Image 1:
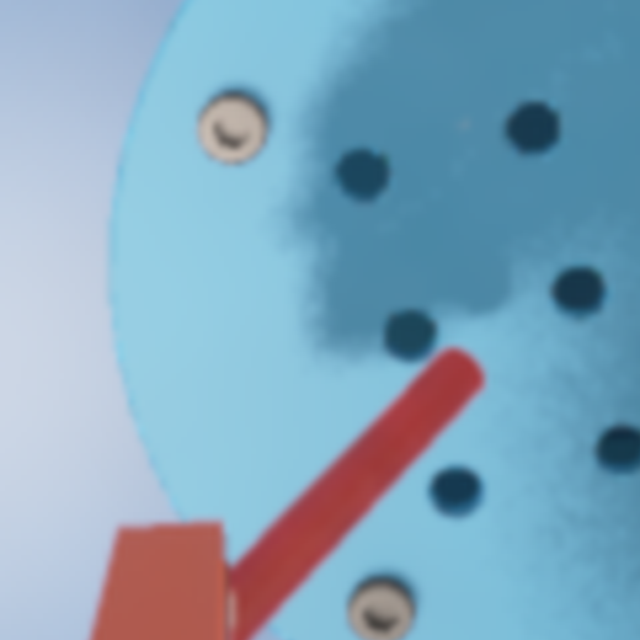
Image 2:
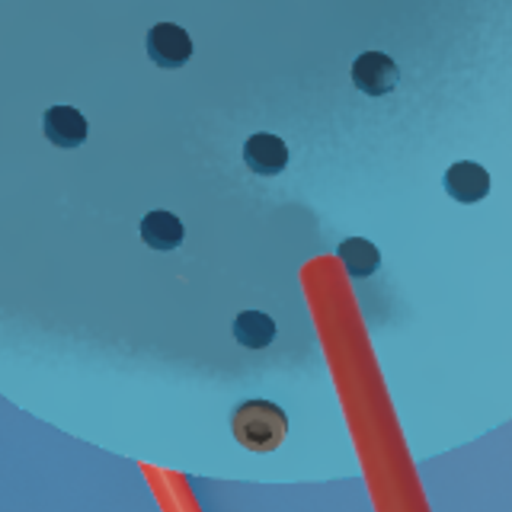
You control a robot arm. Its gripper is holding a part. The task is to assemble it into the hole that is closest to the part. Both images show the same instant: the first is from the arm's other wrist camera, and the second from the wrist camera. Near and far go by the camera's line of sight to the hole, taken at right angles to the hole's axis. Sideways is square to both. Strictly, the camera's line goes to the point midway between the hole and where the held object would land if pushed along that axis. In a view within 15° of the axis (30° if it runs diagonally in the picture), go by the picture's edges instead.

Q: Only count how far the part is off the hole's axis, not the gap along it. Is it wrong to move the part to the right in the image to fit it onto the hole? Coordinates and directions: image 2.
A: No
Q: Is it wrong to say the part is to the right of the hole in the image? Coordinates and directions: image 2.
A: Yes
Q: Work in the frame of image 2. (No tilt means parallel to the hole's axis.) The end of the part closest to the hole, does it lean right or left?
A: It leans left.
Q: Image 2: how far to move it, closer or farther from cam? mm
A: farther, 2 mm
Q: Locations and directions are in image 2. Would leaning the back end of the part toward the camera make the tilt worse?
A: No
